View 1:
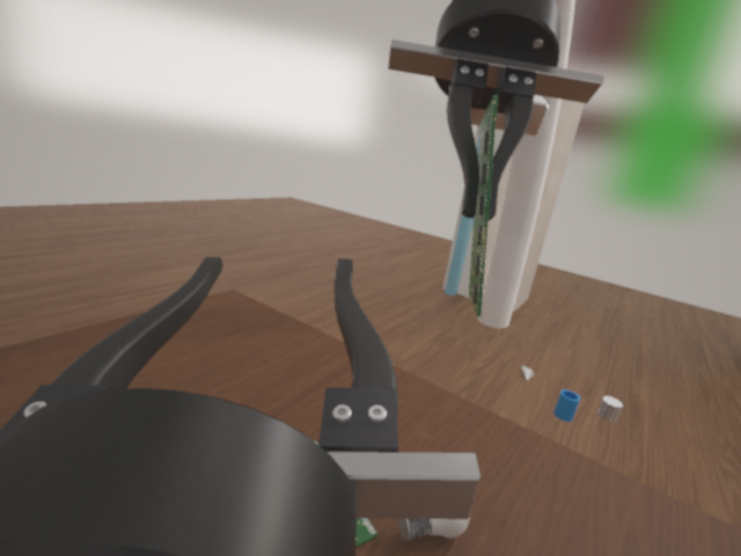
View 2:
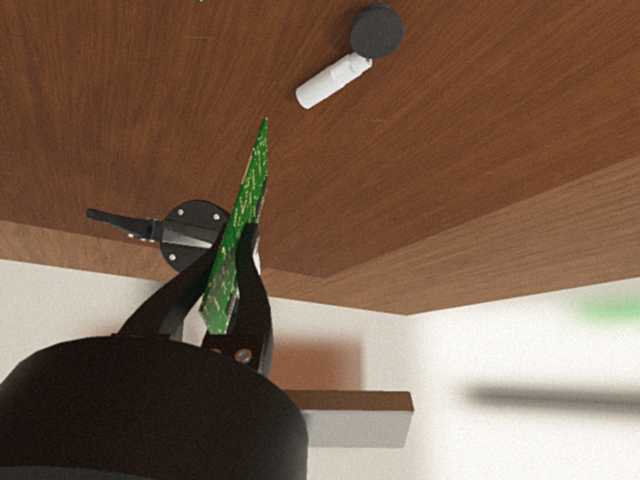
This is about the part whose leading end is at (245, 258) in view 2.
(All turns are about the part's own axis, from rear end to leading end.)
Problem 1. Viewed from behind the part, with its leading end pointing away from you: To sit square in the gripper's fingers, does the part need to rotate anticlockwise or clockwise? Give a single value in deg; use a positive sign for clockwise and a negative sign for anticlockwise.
-8.1

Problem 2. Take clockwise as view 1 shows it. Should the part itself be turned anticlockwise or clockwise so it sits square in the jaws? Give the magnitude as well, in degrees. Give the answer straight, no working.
clockwise, 8.1 deg

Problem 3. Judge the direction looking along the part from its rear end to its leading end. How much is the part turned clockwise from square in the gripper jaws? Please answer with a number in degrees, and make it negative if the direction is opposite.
8.1
